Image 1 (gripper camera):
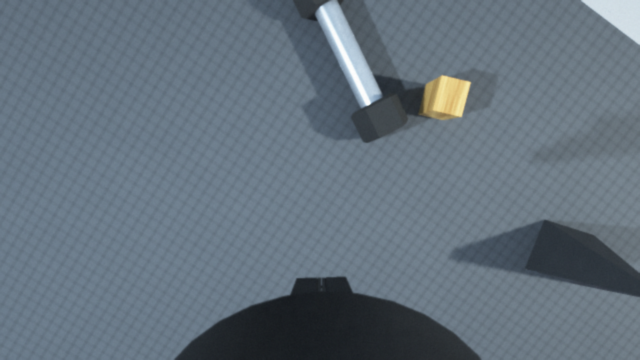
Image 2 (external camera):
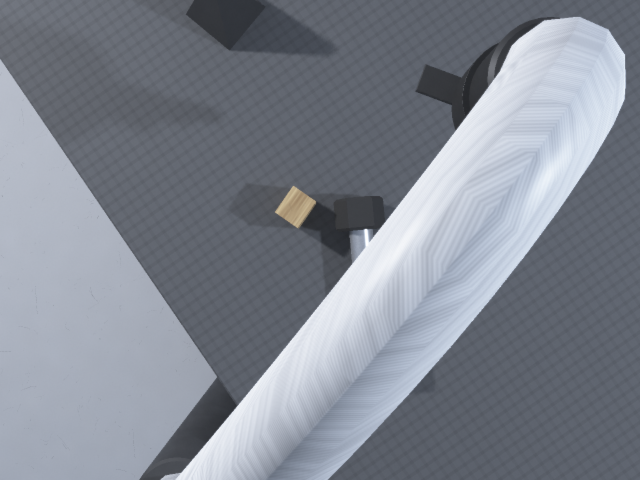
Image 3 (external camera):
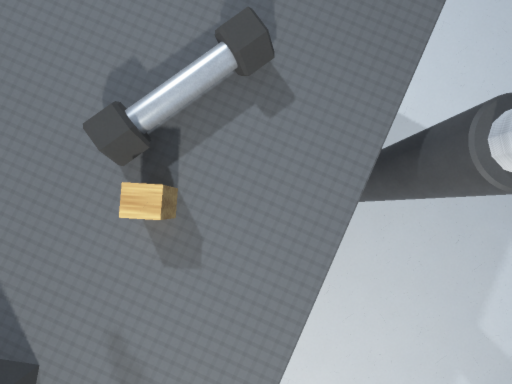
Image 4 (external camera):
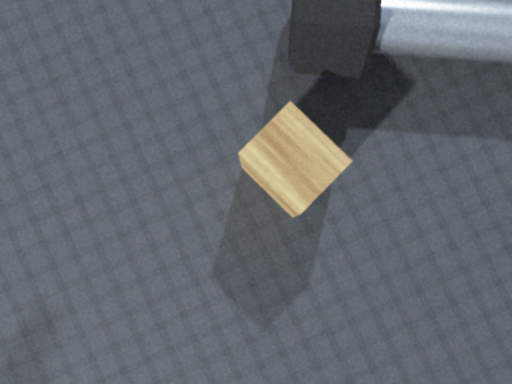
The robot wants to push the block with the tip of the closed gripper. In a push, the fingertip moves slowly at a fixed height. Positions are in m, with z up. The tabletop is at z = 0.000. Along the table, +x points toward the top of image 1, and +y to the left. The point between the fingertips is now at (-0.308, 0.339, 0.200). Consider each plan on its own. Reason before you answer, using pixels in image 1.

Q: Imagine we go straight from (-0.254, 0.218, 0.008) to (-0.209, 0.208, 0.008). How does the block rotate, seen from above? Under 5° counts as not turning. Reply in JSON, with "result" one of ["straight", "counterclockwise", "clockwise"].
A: Center of mass: (442, 99)
Path: (434, 157) to (445, 113)
Looking along the push, its line passes 0.012 m right of the center of mass.
Pushing on the right turns it counterclockwise.
Answer: {"result": "counterclockwise"}

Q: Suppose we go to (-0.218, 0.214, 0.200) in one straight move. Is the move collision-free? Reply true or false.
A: Path of the gripper's tip: (321, 288) to (605, 91)
Height above the table: 0.200 m to 0.200 m
Nothing is in the way.
Answer: true
